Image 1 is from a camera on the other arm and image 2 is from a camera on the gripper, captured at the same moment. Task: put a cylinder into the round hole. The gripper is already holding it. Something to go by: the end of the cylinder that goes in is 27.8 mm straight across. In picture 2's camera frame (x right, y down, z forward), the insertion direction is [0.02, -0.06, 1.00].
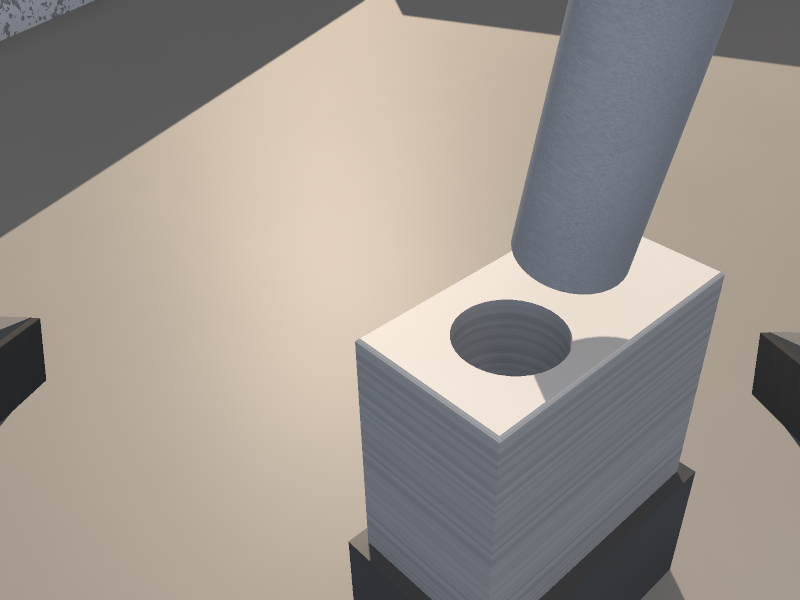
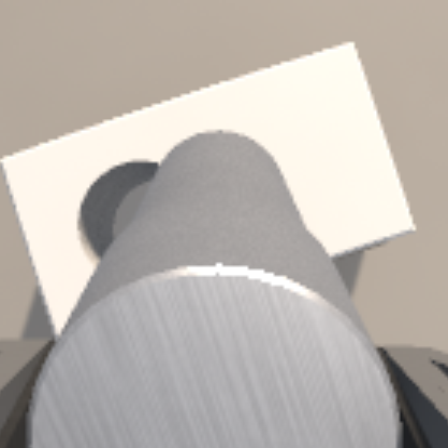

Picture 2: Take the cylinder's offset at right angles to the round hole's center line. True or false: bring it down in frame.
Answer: True
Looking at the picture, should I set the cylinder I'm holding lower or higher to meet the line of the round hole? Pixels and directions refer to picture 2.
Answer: lower
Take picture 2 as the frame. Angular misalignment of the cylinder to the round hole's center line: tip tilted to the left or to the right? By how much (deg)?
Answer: 1° left
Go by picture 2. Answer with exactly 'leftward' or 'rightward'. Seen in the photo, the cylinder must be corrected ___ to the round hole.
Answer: leftward
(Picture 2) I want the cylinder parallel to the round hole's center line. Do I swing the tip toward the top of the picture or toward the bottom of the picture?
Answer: Down
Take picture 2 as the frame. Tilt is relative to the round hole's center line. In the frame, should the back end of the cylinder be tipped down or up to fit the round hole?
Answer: up
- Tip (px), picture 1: [570, 250]
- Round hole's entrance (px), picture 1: [510, 335]
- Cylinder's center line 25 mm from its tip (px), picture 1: [597, 164]
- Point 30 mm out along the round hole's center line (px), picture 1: [518, 224]
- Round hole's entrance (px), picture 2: [140, 224]
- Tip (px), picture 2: [218, 198]
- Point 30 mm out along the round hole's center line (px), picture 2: [123, 220]
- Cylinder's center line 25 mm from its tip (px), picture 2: [218, 220]
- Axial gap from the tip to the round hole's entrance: 15.4 mm
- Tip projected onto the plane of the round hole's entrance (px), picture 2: [220, 201]
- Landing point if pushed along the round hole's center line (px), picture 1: [564, 304]
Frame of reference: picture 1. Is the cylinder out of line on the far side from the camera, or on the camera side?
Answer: On the far side from the camera, 14.2 mm.
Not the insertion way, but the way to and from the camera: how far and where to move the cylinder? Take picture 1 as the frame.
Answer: 14.2 mm closer to the camera
